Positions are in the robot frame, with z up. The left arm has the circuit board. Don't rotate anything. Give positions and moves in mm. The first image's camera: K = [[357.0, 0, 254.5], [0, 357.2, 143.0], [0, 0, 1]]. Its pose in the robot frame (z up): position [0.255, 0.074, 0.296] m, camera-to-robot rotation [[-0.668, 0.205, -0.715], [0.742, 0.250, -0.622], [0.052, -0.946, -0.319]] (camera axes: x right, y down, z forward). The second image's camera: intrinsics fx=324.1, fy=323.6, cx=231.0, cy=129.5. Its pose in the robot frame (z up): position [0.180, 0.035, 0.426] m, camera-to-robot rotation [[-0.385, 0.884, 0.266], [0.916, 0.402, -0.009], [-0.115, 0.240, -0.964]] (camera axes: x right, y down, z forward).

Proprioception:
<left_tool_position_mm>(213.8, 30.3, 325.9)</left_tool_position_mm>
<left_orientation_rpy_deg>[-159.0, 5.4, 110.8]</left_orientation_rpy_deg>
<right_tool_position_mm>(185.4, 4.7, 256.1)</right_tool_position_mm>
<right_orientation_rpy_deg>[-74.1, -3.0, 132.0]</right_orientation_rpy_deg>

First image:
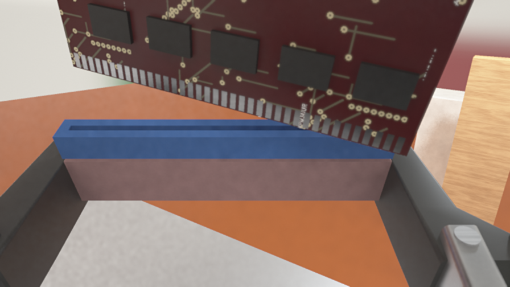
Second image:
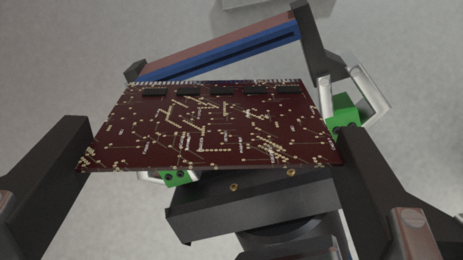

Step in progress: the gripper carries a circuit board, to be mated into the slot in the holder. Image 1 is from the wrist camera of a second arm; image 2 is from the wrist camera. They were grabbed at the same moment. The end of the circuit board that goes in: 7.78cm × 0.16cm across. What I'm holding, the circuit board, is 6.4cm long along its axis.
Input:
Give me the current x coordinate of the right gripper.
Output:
185.4
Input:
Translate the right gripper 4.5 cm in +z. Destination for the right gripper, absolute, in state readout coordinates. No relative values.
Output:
(185.4, 4.7, 301.1)
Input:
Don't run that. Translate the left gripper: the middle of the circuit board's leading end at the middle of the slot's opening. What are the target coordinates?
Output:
(206.8, 24.9, 318.2)
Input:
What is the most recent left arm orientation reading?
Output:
[-159.0, 5.4, 110.8]
